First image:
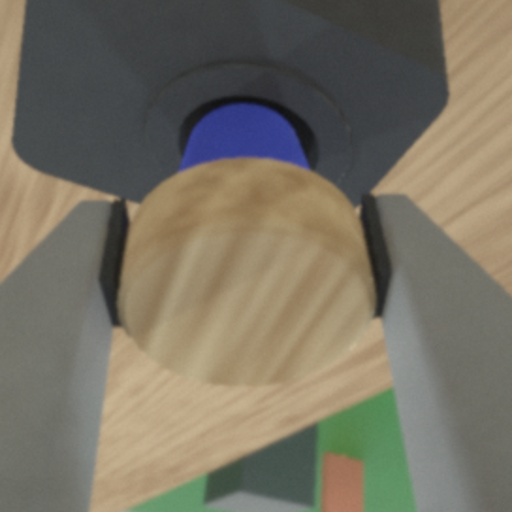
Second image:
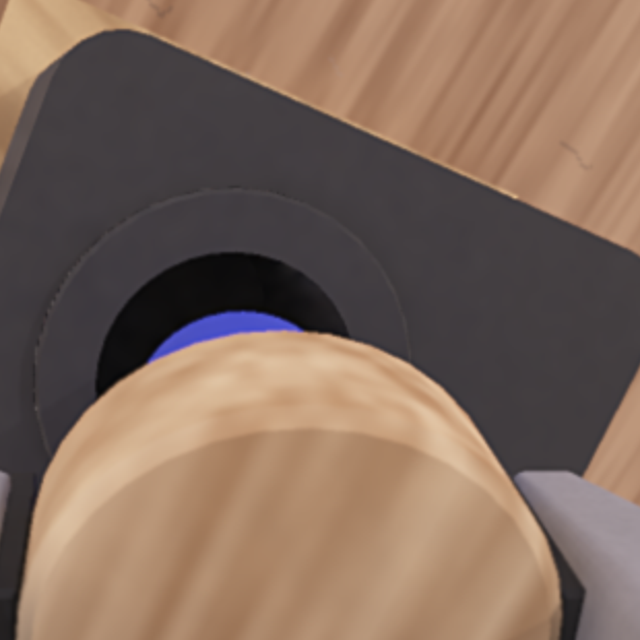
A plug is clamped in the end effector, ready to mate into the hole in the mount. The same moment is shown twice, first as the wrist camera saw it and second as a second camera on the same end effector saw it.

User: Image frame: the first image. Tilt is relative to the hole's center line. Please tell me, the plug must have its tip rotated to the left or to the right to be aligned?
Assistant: To the right.
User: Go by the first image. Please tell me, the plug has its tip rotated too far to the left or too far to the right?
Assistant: Too far to the left.
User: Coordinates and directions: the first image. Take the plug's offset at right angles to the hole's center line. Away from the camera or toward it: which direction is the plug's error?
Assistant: Toward the camera.
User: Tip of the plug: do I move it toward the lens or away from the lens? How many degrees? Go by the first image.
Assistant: Toward the lens, 10.6°
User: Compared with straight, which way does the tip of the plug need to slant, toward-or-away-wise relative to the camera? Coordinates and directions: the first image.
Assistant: Toward the camera
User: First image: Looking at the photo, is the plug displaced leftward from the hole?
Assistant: Yes
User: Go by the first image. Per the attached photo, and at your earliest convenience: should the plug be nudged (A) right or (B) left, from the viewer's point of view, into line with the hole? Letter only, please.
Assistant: A
